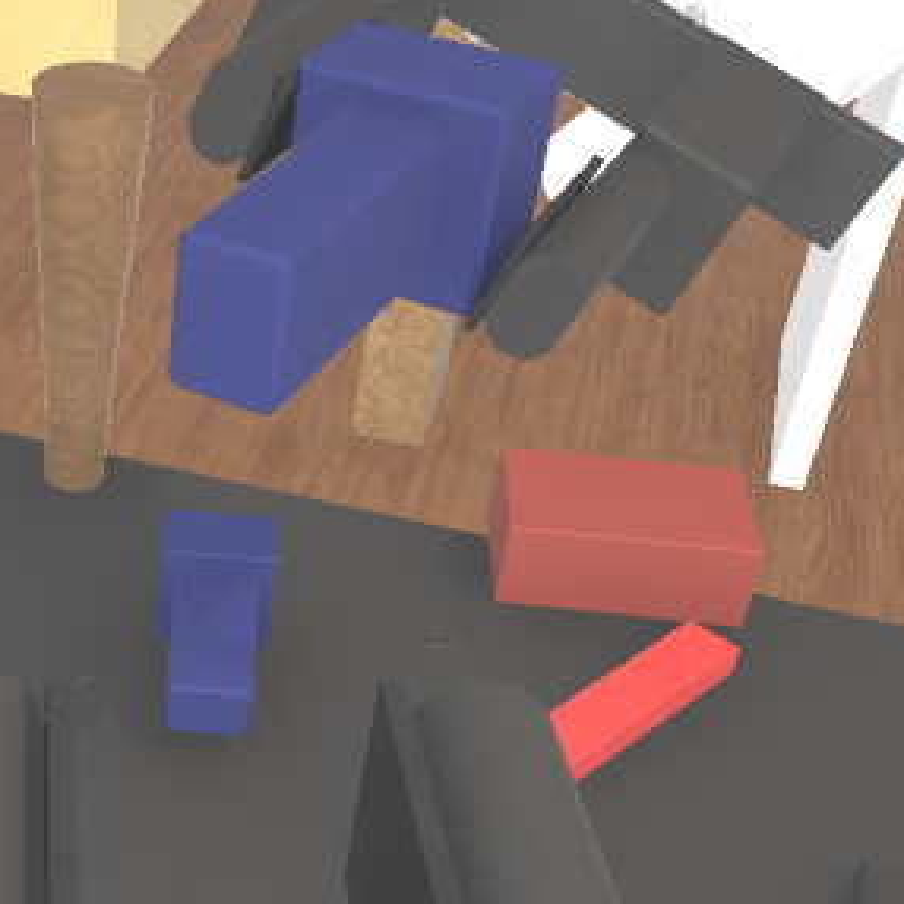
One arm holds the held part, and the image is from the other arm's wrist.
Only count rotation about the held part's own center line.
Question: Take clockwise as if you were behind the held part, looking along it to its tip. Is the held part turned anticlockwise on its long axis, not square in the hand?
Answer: no
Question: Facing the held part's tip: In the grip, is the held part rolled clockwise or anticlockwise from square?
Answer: anticlockwise
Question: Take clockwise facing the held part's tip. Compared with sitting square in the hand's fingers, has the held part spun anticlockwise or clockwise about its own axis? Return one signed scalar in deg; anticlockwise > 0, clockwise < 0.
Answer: 19.5
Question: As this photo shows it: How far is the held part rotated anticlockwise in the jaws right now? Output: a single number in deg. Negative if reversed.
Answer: 19.5
